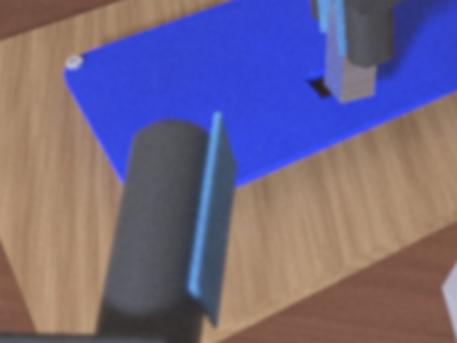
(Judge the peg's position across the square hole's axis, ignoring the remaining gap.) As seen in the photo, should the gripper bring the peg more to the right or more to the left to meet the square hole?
It should bring it more to the left.
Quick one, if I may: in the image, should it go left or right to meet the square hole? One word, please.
left
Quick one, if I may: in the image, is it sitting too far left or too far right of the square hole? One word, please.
right
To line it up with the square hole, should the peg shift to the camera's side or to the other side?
the other side
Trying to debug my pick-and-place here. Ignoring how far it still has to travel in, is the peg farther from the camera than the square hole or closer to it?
Closer
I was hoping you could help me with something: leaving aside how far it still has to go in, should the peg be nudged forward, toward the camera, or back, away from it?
back
